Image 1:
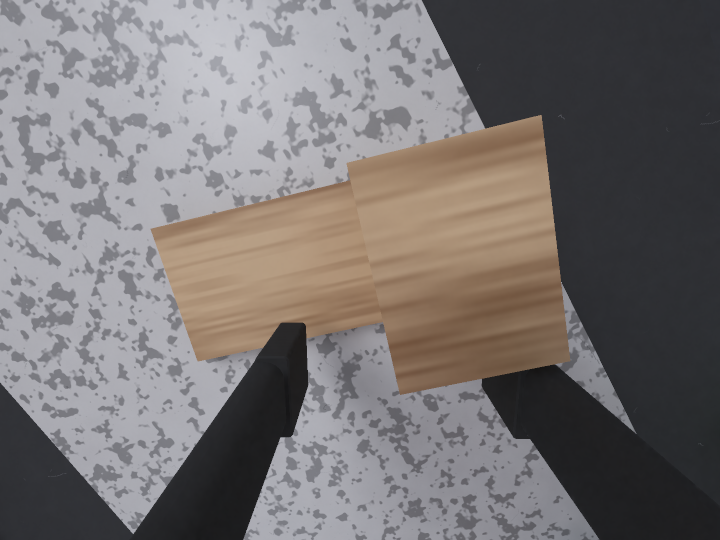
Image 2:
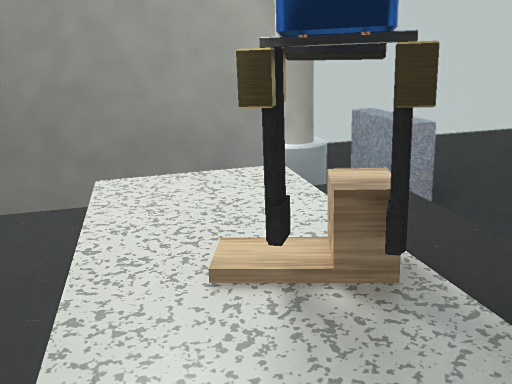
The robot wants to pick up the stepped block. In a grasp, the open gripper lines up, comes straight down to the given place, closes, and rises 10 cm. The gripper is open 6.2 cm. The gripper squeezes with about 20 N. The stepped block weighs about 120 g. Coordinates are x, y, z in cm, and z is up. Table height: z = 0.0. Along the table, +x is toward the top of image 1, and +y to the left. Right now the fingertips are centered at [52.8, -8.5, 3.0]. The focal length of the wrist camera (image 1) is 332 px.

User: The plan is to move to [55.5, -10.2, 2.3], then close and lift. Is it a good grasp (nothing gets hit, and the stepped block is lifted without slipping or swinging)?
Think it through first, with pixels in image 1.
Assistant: Open fingertips: [354, 278] and [529, 277]
Their height above the table: 2.3 cm
Way in: clear.
The fingers overlap it by 4.0 cm from their tips.
Width at the pads: 4.8 cm
Once gripped, the pads press on it about 10° from head-on.
Weight: about 120 g
Center of mass: [390, 255], 2.1 cm horizontally from the middle of where it's gripped
The pads can hold that.
Answer: Yes
